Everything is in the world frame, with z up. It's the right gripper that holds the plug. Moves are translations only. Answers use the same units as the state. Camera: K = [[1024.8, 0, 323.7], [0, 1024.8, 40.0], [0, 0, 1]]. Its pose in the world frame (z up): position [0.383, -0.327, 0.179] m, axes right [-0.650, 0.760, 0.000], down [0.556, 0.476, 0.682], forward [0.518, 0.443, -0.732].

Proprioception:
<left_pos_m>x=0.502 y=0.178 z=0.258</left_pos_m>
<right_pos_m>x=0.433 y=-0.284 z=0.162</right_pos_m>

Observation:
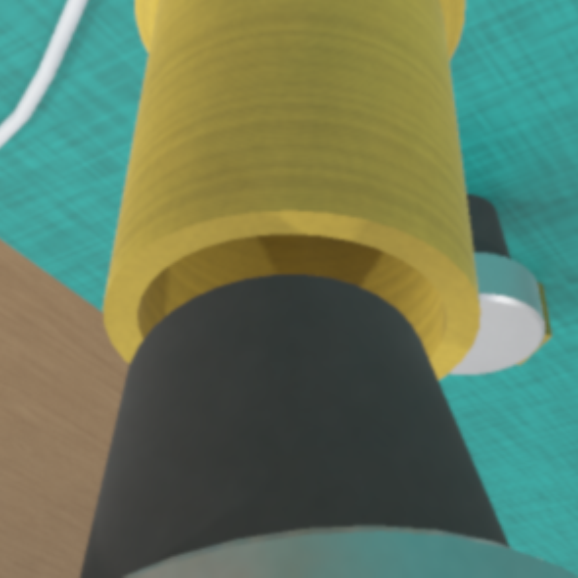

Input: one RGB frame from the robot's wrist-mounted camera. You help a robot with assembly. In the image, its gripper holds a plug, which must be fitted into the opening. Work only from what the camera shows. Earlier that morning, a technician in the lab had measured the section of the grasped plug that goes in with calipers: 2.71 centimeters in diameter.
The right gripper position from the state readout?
x=0.433 y=-0.284 z=0.162
